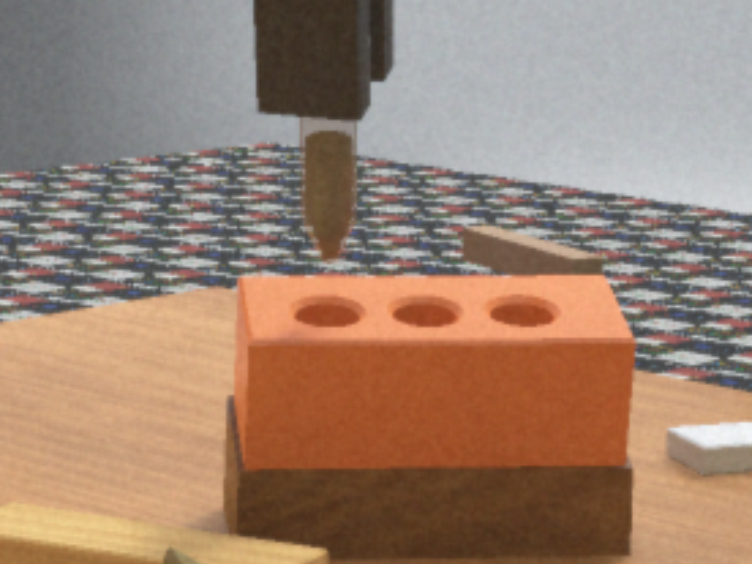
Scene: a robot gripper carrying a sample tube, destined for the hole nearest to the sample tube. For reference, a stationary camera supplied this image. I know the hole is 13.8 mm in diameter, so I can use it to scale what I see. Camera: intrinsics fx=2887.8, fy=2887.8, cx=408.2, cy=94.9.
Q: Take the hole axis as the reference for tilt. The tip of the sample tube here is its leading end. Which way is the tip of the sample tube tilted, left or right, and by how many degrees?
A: Right, 3 degrees

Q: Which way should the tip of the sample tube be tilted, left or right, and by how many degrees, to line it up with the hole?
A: Left, 3 degrees
